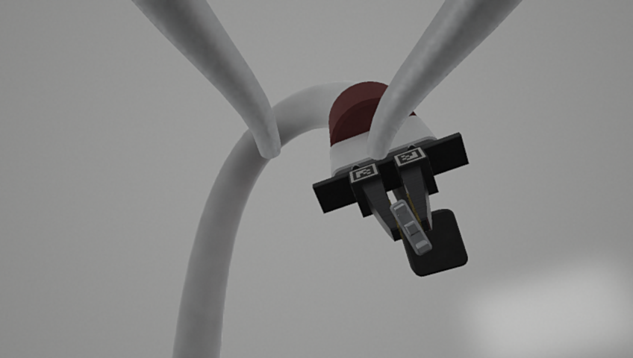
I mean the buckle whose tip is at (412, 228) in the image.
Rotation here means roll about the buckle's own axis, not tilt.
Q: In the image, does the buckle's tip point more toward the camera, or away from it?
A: Toward
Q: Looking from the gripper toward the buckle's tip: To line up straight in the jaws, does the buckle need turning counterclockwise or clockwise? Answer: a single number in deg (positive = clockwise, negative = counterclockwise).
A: -11
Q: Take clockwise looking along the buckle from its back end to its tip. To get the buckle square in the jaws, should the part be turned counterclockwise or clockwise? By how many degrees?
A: Counterclockwise, 11 degrees
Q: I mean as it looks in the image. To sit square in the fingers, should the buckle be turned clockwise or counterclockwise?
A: Clockwise
